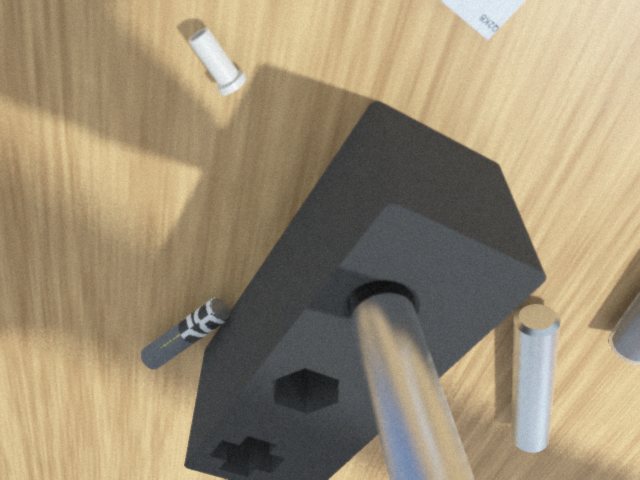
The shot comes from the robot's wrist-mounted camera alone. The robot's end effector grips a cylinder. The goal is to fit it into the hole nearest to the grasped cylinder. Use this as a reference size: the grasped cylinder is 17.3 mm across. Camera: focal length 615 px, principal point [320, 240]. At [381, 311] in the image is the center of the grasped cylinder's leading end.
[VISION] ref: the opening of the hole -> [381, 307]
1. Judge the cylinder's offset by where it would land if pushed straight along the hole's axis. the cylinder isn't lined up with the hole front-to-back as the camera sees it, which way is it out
forward, toward the camera
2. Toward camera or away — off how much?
1 mm toward the camera.
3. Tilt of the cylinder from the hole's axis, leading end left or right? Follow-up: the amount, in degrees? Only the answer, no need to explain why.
8° left
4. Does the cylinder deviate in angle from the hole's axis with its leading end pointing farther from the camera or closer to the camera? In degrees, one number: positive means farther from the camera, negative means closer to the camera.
-1
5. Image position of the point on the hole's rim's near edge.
[378, 283]
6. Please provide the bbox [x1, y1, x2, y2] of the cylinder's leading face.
[357, 293, 404, 327]
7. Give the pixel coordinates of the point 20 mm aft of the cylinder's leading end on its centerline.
[398, 369]
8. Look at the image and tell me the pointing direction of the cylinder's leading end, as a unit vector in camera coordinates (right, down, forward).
[-0.14, -0.64, 0.76]
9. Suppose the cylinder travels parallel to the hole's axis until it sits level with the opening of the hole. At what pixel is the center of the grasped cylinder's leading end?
[380, 304]
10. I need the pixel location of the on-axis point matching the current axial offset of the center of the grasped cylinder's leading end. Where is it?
[381, 314]
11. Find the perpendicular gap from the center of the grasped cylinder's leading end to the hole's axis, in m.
0.001
